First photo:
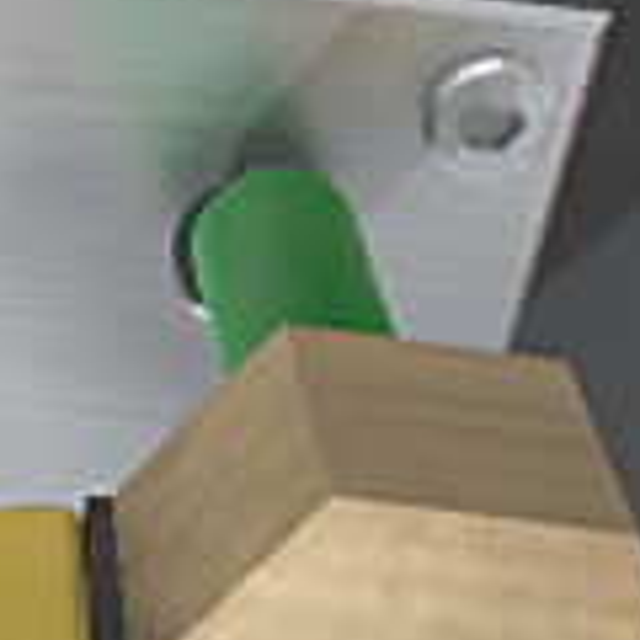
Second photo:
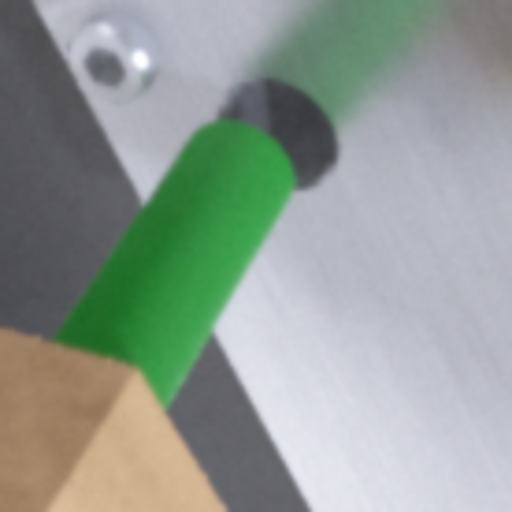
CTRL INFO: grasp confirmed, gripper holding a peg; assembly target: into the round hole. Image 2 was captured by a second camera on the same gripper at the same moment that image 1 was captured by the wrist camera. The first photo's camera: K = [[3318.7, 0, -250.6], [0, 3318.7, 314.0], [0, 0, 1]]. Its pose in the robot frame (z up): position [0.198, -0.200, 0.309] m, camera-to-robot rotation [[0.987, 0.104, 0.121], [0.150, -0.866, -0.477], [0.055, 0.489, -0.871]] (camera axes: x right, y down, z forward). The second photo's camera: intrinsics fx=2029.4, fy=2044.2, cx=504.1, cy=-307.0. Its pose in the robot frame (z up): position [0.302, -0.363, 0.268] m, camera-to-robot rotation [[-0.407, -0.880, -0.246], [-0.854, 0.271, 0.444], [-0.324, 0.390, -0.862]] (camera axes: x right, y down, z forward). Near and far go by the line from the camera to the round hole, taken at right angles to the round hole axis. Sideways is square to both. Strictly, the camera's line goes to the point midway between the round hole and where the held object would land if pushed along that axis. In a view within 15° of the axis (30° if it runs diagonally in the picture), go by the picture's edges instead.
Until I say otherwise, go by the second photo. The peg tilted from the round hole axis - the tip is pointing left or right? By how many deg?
left, 3°

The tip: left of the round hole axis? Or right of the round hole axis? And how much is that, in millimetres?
left, 0.8 mm

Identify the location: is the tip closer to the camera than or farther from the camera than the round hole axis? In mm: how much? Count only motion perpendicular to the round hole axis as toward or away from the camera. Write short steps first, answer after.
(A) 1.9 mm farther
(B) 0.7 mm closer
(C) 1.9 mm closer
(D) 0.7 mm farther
The second photo: tip at [244, 161], round hole at [277, 134]
The first photo: tip at [273, 235], round hole at [262, 250]
Let g be the gap along the axis, d the offset away from the second photo's camera, and s the offset to the right in the second photo
s ≈ -0.8 mm
In the second photo it looks 2.9 mm out along the axis: 0.69 g + 0.72 d = 2.9
In the first photo it looks -0.5 mm out along the axis: 0.51 g - 0.86 d + 0.02 s = -0.5
Solving: g = 2.2 mm, d = 1.9 mm
Answer: A

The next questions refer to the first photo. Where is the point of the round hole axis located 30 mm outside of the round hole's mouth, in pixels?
[392, 574]

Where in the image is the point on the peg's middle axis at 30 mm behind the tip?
[369, 564]

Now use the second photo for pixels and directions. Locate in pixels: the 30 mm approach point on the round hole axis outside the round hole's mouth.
[65, 428]

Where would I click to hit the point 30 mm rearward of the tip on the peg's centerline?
[40, 483]

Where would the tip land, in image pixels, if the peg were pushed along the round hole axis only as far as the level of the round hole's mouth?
[257, 143]

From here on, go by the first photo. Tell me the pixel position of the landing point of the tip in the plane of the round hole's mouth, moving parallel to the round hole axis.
[265, 215]

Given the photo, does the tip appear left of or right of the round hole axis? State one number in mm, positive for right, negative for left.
0.8
